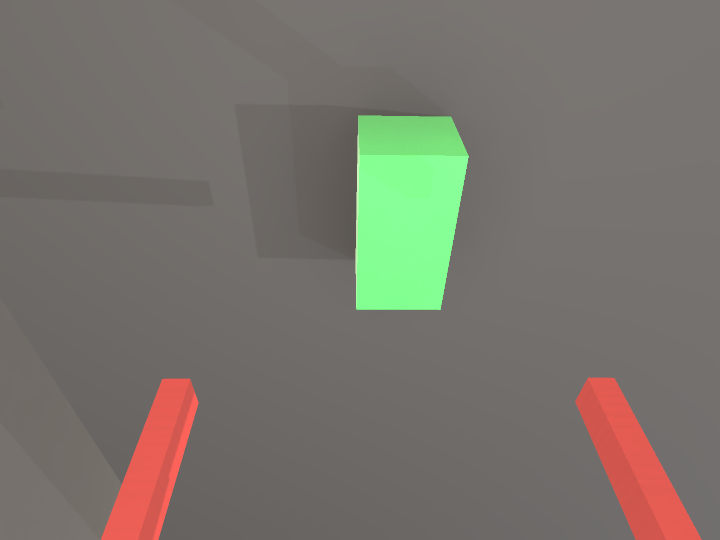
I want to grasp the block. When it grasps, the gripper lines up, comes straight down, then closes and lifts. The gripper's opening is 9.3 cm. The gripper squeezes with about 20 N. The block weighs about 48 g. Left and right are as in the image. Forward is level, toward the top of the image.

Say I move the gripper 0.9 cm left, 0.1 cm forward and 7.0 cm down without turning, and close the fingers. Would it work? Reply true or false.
true

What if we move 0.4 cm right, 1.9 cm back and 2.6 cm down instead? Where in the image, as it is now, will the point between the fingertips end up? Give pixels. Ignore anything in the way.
[394, 357]

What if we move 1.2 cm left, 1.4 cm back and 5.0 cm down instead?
[343, 292]

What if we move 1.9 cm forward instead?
[393, 336]

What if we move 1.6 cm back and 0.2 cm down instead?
[386, 419]
